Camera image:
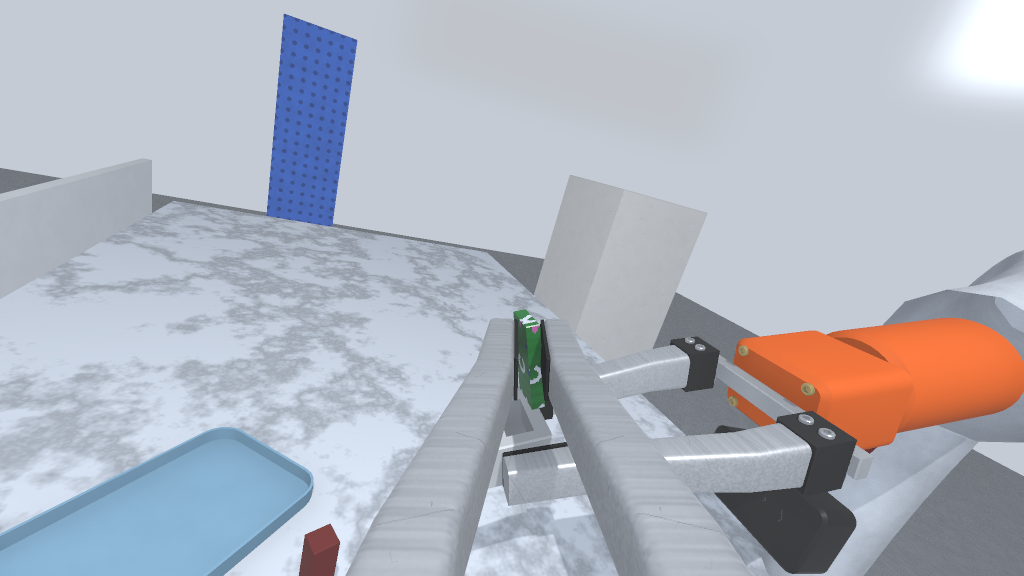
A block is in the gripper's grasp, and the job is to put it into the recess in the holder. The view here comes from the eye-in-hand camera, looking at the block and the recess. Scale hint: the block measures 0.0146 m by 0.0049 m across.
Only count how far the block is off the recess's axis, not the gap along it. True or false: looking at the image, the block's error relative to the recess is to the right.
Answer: True
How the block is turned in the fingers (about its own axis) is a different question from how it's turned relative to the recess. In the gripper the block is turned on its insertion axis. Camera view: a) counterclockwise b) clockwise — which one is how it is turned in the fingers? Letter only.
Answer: a
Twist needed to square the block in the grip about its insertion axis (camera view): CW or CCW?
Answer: CW
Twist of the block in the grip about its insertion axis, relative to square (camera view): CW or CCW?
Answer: CCW
